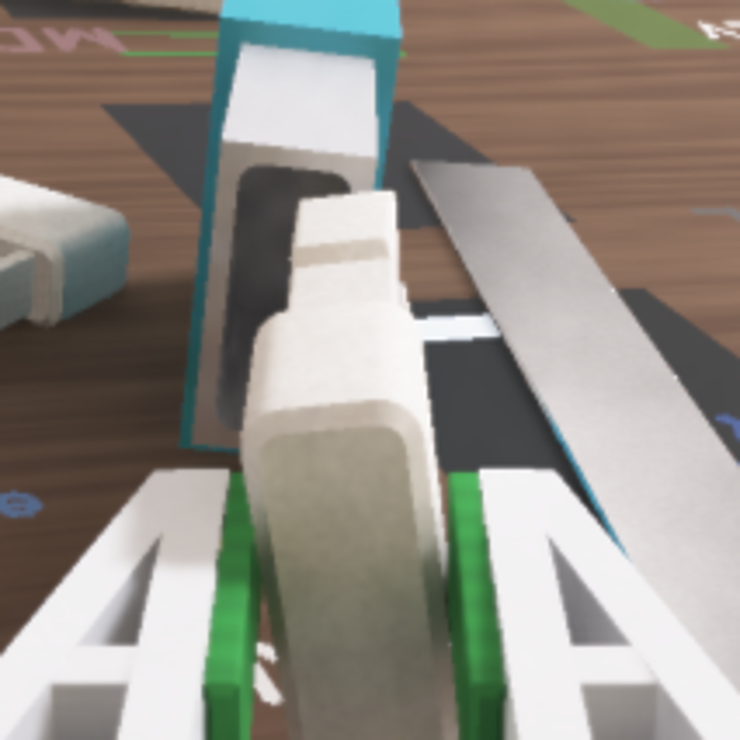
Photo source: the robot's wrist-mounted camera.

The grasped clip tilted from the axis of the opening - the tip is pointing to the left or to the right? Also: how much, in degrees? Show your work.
Tip at [361, 309]
30 mm back along its center line: [356, 520]
If it were straight, that would be at [363, 503]
The difference has a component of 5.5 px to the left
At about 16.78 px/mm, that's 5.5 / 16.78 = 0.3 mm
Its rear end leans asin(0.3 / 30) = 1° that way, so its tip points to the right
=> right, 1 degree
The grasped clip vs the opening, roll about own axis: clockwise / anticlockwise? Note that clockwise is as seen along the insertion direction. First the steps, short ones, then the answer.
Across its tip, its midline runs from [314, 314] to [407, 304]
Matched to the opening, that would run from [314, 304] to [407, 315]
So it's rolled about 14° anticlockwise
=> anticlockwise
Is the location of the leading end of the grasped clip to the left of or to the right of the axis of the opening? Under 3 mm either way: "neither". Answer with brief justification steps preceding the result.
Tip at [361, 309], opening at [281, 305]
Gap along the axis ≈ 2.4 mm
Pushed straight in, it lands at [361, 297]
Its miss has a component of 79.2 px to the right
Scale that way ≈ 13.29 px/mm
Offset = 79.2 / 13.29 = 6.0 mm
=> right
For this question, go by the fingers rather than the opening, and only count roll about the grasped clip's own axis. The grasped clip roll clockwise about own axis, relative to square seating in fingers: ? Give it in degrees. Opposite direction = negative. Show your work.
Across its tip, its midline runs from [314, 314] to [407, 304]
Square in the fingers, that would run from [314, 309] to [408, 310]
So it's rolled about 7° anticlockwise
=> -7
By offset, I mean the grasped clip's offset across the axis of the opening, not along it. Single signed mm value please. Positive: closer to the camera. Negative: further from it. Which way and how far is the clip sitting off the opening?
0.9
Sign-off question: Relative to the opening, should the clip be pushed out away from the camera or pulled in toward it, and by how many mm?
Out away from the camera, 0.9 mm
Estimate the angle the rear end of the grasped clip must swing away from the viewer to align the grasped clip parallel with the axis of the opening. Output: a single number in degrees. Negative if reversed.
-2
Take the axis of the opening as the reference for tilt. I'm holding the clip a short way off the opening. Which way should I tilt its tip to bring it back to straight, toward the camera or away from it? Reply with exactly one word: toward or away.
away
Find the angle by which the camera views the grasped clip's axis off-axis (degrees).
25 degrees
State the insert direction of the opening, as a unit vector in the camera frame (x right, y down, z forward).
[0.00, -0.39, 0.92]
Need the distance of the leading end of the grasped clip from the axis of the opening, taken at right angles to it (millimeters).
6.0 mm
